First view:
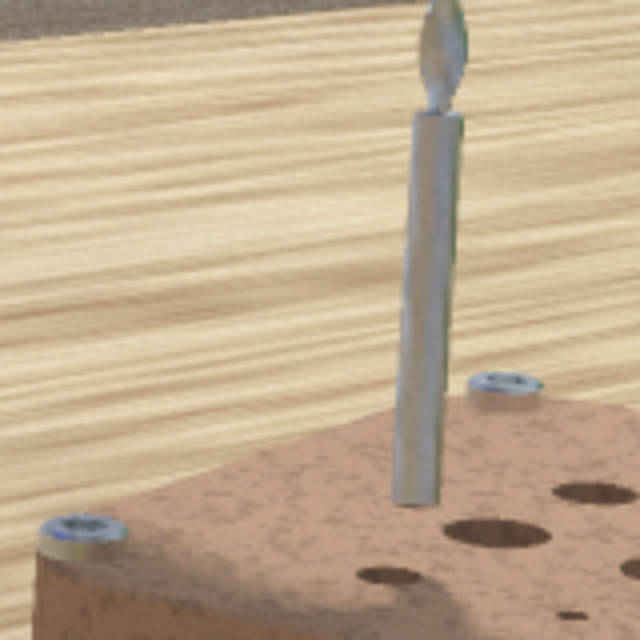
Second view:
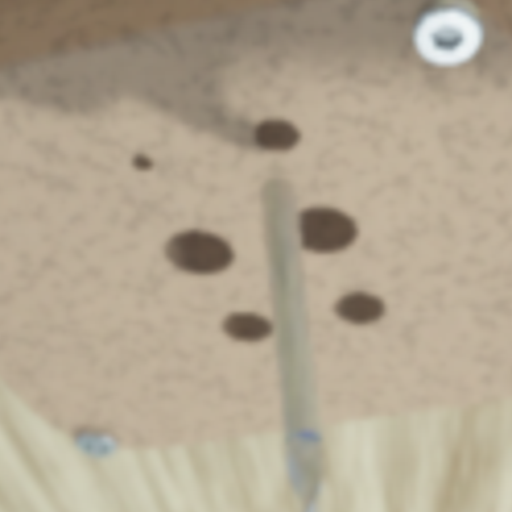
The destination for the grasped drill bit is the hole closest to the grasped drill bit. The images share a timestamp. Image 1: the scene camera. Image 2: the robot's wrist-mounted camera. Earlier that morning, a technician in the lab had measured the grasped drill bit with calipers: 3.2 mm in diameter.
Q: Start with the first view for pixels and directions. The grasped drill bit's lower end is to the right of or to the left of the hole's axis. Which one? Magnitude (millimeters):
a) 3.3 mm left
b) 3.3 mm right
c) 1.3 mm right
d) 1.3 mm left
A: c
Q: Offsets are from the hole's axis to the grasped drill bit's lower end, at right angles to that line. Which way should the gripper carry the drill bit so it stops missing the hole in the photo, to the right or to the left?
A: It should carry it to the left.
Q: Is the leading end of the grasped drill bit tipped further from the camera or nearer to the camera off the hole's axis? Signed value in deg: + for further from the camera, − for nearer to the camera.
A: -9.4
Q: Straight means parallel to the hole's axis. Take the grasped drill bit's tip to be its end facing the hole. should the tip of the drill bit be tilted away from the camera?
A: yes
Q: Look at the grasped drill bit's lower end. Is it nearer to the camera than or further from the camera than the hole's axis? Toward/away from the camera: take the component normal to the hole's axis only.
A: Further
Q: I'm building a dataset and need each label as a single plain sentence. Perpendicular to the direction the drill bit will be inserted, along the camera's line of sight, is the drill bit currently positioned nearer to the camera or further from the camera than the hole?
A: It is positioned further from the camera.
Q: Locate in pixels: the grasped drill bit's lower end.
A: (414,506)
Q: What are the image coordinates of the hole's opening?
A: (389,576)
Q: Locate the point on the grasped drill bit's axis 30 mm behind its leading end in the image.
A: (443,43)
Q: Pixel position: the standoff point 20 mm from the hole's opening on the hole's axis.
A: (411,274)
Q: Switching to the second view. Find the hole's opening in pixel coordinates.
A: (277,135)
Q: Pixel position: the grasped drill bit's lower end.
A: (277,185)
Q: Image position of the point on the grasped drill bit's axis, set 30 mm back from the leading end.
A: (309,491)
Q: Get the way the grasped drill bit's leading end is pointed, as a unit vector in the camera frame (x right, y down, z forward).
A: [-0.13, -0.92, 0.37]
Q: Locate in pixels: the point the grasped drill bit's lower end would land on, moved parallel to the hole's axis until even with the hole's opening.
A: (279,150)
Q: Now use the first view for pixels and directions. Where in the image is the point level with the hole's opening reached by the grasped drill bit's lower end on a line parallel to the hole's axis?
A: (409,571)
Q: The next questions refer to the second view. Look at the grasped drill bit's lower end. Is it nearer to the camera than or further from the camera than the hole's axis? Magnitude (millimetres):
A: Further, 1.8 mm
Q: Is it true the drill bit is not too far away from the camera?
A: No
